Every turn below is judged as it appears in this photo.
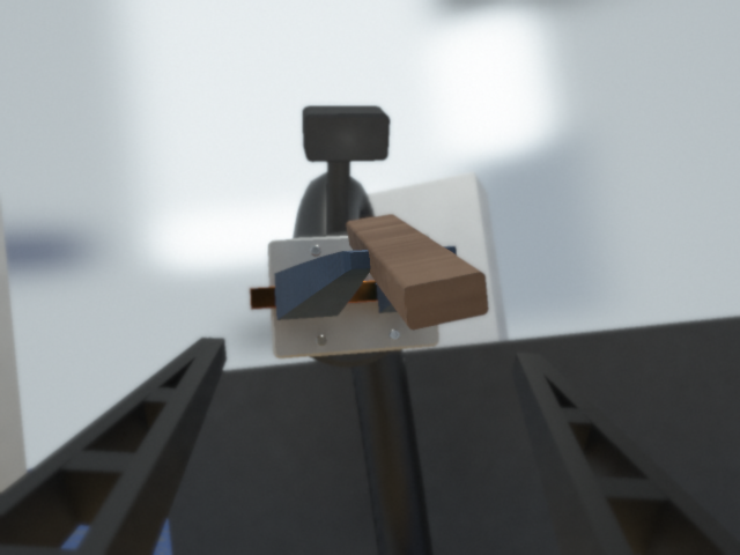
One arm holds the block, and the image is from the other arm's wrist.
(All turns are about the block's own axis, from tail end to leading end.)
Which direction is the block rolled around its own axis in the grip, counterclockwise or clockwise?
counterclockwise
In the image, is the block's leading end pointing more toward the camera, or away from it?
toward
